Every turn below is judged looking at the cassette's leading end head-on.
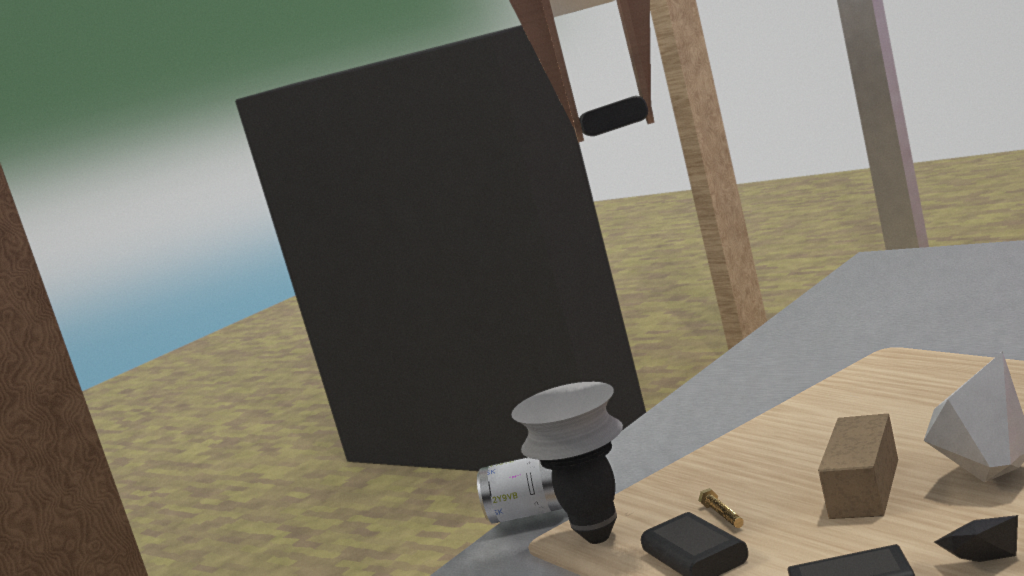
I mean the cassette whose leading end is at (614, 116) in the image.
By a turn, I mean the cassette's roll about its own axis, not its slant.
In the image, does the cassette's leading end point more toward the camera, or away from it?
Toward
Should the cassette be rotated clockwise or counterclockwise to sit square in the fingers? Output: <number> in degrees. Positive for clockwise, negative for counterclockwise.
4
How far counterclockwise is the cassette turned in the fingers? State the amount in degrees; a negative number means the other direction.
4
